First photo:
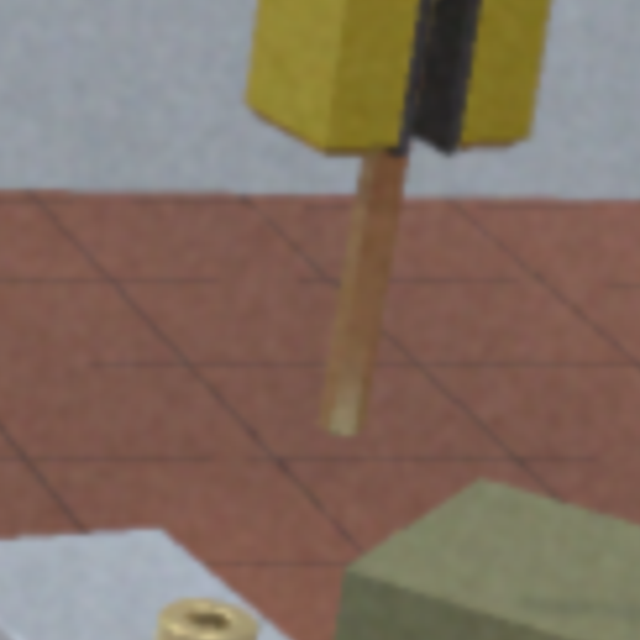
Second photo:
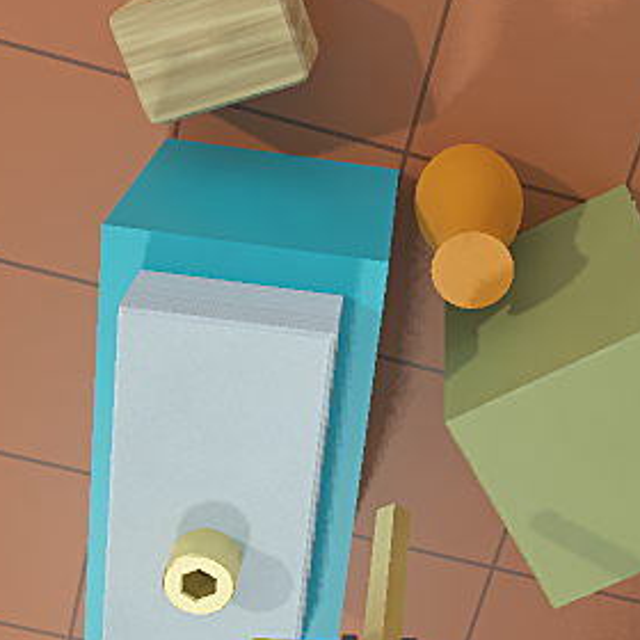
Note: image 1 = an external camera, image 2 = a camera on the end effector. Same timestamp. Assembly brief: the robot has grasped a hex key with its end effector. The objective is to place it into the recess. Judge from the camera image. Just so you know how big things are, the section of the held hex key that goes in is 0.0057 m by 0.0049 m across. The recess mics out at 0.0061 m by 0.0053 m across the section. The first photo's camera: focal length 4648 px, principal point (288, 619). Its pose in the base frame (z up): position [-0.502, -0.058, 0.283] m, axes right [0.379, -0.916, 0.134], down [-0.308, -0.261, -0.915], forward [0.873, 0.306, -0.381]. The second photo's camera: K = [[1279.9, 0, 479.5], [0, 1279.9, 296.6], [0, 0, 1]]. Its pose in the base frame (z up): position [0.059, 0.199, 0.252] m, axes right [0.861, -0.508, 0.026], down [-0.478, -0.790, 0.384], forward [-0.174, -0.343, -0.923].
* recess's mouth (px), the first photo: (209, 617)
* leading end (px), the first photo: (340, 428)
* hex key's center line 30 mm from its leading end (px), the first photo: (378, 197)
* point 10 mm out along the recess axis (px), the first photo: (220, 537)
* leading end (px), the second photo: (393, 517)
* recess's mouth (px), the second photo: (198, 585)
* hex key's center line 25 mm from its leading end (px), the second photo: (383, 628)
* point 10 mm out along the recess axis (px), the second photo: (186, 624)
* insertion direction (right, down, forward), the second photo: [-0.03, -0.38, 0.92]
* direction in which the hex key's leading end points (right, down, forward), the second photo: [-0.01, -0.42, 0.91]
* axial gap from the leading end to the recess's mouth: 12.0 mm
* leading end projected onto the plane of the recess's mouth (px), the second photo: (396, 476)
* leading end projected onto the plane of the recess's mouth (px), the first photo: (327, 520)
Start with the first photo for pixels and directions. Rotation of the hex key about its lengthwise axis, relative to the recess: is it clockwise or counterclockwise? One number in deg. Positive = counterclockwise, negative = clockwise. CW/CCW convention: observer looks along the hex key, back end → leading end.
4
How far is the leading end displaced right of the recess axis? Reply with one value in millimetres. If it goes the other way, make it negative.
12.2
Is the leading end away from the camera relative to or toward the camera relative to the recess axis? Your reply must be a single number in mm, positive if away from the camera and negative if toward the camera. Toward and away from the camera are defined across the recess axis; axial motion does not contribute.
36.1
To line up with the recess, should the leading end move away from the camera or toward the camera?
toward
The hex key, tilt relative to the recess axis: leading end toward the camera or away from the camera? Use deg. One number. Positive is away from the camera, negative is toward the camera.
2
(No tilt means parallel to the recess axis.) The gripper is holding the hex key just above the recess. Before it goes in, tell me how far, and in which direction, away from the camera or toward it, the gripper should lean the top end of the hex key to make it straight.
2 degrees, away from the camera
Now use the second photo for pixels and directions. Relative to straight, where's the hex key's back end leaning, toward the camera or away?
It's leaning away from the camera.
